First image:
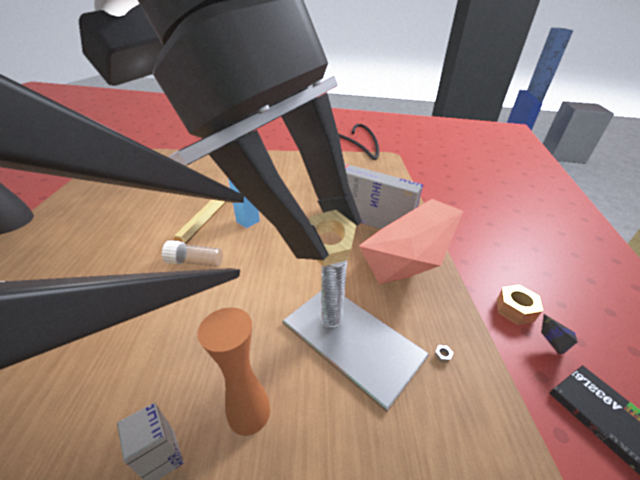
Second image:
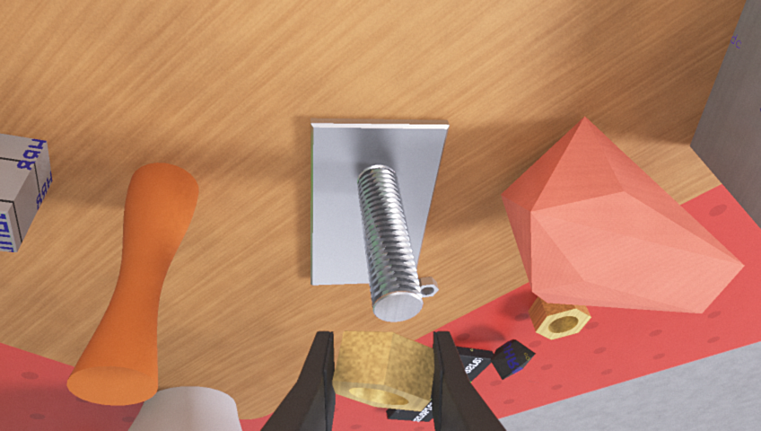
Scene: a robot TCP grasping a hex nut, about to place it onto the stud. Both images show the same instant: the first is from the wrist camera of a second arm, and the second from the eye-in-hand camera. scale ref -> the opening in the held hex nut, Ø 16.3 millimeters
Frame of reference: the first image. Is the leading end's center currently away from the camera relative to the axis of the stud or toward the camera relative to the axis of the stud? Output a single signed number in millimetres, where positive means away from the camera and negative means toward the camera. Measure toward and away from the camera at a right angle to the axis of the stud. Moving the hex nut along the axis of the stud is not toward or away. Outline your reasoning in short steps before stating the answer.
The first image: leading end at [329, 244], stud at [334, 257]
The second image: leading end at [387, 347], stud at [398, 308]
Let g be the gap along the axis, d the offset away from the first image's camera, and s the offset to the right in the first image
s ≈ -3.6 mm
In the first image it looks 7.7 mm out along the axis: 0.75 g + 0.66 d + 0.01 s = 7.7
In the second image it looks 10.2 mm out along the axis: 0.83 g - 0.26 d + 0.49 s = 10.2
Solving: g = 13.3 mm, d = -3.4 mm
Final answer: -3.4
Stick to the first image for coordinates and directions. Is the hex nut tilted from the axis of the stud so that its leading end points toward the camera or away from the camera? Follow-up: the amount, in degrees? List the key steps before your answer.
If it were straight, the hex nut would be seen about 51° from end-on
It's seen about 30° from end-on
Its rear end leans 51 - 30 = 21° toward the camera, so its leading end points away from the camera
Final answer: away, 21 deg
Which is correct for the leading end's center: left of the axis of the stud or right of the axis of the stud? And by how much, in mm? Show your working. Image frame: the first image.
Leading end at [329, 244], stud at [334, 257]
Gap along the axis ≈ 13.3 mm
Pushed straight on, it lands at [328, 261]
Its miss has a component of 5.9 px left
Scale that way ≈ 1.66 px/mm
Offset = 5.9 / 1.66 = 3.6 mm
Final answer: left, 3.6 mm
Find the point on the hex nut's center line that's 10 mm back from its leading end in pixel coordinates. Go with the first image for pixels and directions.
[329, 235]
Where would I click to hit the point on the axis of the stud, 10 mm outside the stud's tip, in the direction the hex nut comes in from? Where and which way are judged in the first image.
[335, 245]
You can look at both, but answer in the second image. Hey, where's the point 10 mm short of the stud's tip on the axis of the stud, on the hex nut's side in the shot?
[402, 337]
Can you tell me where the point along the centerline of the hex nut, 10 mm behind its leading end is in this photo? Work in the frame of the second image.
[381, 383]
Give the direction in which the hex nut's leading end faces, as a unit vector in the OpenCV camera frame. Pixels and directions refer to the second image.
[0.18, -0.84, 0.51]
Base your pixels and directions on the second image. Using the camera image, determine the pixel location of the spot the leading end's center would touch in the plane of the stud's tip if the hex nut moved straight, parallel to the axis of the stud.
[382, 308]
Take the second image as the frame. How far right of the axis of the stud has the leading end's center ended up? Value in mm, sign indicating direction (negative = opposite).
-4.7
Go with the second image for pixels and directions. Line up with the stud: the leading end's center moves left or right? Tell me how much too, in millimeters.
right, 4.7 mm
